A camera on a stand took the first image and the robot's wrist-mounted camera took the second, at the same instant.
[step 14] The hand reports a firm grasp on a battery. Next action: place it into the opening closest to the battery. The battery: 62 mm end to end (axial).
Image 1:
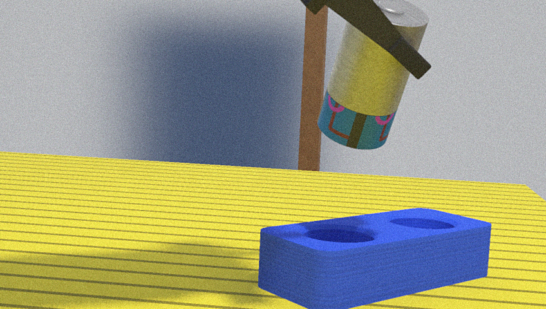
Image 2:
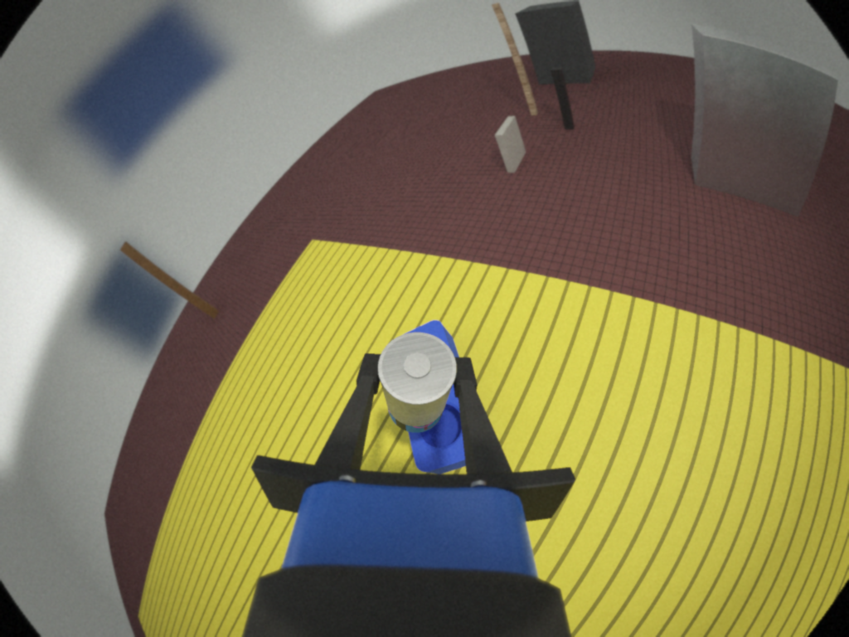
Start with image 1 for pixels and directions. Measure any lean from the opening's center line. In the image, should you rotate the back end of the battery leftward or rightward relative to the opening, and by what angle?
Leftward, 13°

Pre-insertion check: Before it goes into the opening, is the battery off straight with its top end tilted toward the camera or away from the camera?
Its top end is tilted 24° toward the camera.

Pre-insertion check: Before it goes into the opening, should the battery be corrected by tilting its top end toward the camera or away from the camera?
Its top end should be tilted 24° away from the camera.

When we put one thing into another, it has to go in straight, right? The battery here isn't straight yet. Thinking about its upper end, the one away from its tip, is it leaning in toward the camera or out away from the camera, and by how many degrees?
In toward the camera, 24 degrees.

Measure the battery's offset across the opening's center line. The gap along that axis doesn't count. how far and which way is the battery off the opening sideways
3.3 mm right

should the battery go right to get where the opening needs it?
no

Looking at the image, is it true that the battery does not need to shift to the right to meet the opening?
Yes

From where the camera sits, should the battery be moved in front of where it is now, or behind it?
behind

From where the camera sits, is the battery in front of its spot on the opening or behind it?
in front
